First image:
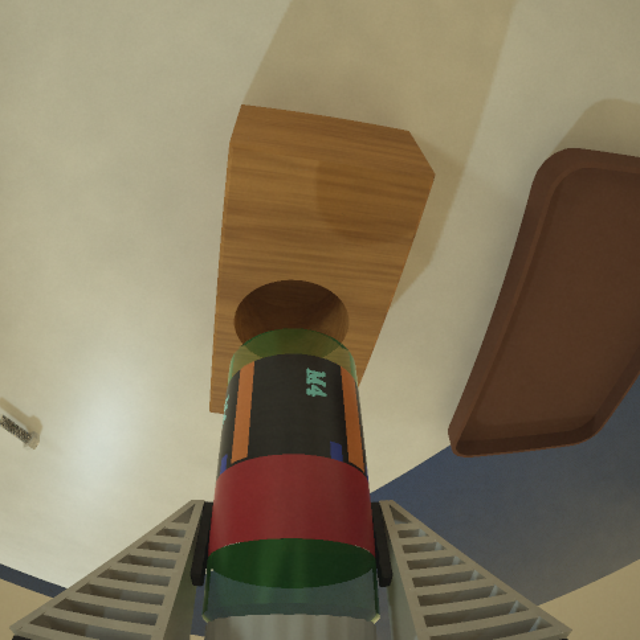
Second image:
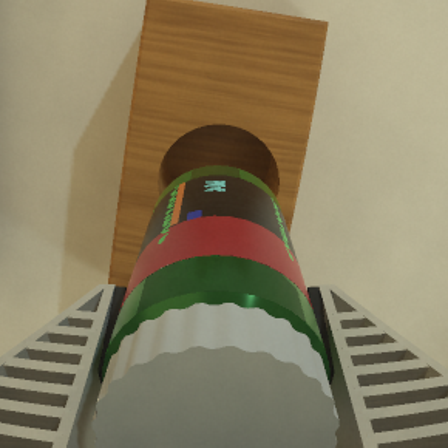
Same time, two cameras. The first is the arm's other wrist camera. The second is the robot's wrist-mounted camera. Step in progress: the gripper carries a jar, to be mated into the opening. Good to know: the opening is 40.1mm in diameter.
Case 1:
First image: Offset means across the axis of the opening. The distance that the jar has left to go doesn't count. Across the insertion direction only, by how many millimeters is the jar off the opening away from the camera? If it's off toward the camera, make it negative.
-5 mm

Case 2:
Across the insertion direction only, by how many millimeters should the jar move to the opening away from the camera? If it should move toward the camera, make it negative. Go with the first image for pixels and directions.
+5 mm
